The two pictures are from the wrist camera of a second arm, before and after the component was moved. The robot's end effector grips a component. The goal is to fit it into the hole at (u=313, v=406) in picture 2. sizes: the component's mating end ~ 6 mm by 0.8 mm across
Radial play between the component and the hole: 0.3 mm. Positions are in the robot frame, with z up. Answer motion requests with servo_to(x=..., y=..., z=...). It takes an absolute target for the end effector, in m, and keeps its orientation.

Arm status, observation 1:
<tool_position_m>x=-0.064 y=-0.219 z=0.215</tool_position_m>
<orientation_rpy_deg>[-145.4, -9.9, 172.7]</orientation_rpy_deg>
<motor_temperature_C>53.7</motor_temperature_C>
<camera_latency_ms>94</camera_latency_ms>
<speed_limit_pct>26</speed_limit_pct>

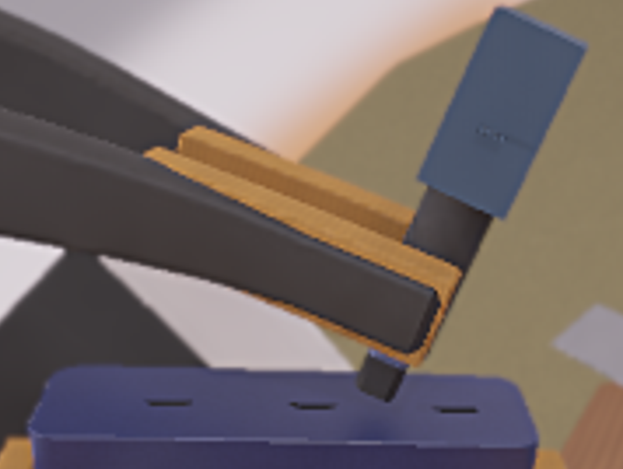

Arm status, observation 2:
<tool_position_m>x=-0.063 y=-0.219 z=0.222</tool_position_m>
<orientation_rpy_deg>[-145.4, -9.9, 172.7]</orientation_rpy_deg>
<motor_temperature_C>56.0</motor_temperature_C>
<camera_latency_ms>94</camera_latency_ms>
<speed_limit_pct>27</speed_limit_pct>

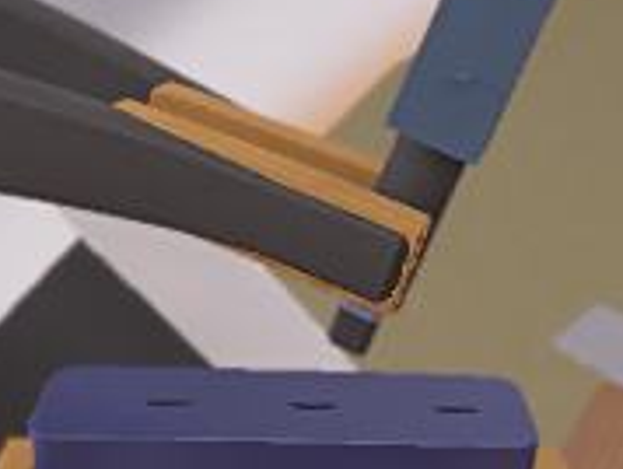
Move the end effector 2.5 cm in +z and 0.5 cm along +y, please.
servo_to(x=-0.063, y=-0.214, z=0.247)

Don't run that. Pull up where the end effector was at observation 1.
x=-0.064 y=-0.219 z=0.215
